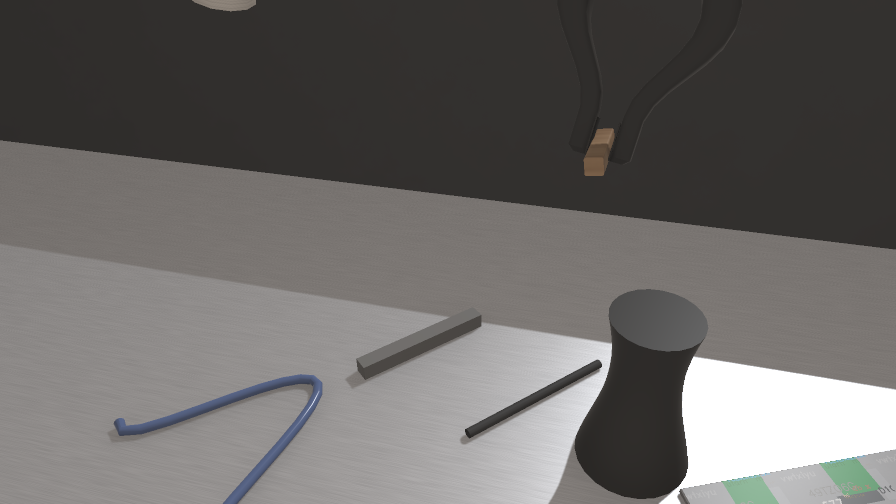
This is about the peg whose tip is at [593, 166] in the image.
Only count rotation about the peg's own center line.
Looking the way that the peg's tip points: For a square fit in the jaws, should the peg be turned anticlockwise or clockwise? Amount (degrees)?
anticlockwise, 17°
